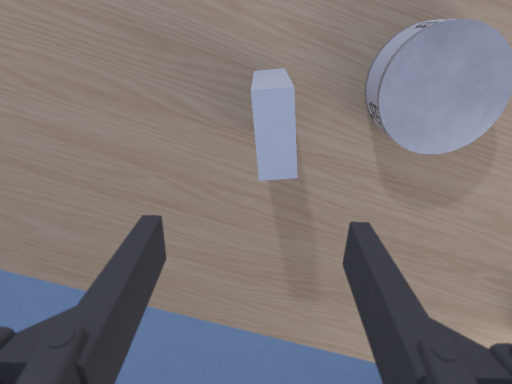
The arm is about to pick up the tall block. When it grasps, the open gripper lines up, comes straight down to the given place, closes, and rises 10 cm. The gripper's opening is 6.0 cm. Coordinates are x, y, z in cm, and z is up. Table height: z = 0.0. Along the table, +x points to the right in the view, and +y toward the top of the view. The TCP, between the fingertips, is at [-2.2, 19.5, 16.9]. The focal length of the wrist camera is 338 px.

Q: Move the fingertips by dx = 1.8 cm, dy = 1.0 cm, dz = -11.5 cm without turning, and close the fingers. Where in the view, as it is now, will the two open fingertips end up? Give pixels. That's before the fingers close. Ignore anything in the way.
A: [238, 120] and [334, 123]

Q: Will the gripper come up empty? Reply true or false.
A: false

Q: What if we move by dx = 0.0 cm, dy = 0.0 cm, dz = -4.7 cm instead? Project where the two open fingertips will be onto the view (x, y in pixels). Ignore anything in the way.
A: [191, 179] and [323, 184]

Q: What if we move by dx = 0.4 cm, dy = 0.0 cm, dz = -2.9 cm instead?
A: [191, 197] and [338, 202]

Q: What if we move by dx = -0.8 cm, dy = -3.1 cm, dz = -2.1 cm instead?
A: [166, 269] and [306, 274]

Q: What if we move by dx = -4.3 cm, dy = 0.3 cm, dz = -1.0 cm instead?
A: [50, 215] and [219, 221]
